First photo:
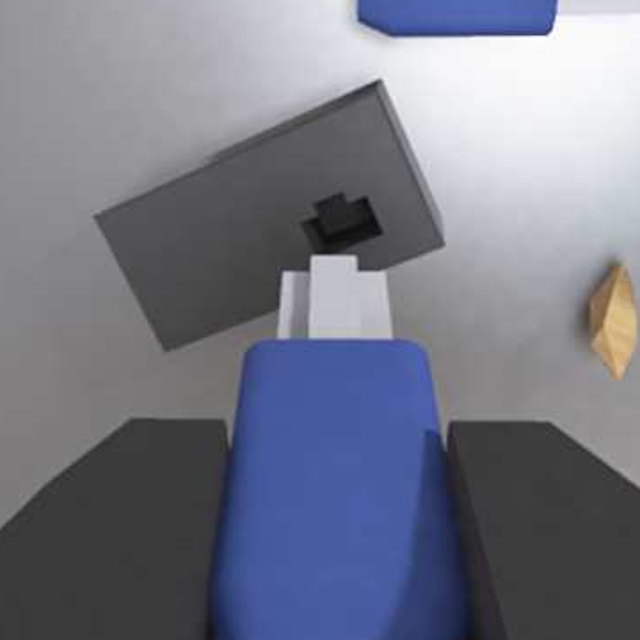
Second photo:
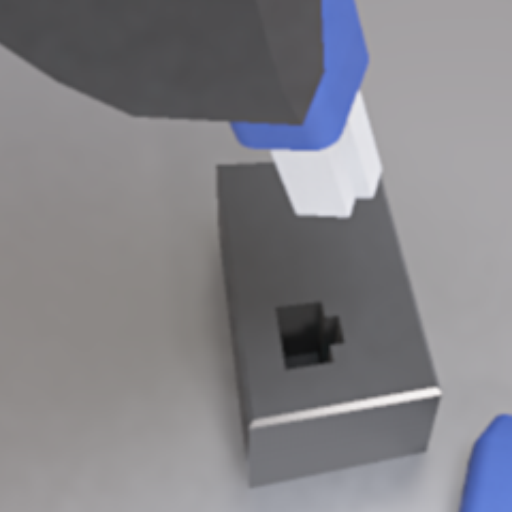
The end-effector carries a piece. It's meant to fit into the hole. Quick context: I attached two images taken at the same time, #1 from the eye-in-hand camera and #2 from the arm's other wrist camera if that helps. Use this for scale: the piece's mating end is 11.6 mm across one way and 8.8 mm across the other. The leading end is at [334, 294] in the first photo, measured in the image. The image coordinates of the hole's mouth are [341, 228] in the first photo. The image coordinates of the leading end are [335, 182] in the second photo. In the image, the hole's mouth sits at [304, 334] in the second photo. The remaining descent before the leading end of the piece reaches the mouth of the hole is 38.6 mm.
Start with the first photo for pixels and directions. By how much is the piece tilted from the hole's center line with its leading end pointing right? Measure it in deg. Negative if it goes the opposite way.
-10

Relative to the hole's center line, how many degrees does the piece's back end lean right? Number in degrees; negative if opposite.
+10

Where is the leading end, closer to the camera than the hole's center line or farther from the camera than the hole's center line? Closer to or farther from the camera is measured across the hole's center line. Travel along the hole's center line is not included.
closer

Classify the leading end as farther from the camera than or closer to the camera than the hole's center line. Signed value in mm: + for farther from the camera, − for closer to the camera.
-3.8

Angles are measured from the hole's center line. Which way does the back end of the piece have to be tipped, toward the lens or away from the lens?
Toward the lens

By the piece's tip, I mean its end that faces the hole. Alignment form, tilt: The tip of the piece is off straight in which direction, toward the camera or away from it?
The tip is off straight by 13° toward the camera.

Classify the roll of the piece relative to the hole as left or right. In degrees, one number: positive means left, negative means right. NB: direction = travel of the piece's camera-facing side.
-24

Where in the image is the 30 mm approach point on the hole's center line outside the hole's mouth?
[321, 292]

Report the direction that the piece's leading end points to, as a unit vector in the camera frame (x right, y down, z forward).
[0.06, -0.51, 0.86]

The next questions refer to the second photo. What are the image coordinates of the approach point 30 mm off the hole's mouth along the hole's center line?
[312, 207]

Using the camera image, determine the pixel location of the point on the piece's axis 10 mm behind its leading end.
[316, 128]

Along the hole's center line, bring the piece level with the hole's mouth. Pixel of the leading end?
[320, 351]

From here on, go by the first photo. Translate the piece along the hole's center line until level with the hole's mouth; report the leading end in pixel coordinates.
[357, 210]

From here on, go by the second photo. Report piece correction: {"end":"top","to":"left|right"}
{"end":"top","to":"right"}

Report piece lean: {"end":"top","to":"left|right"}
{"end":"top","to":"left"}
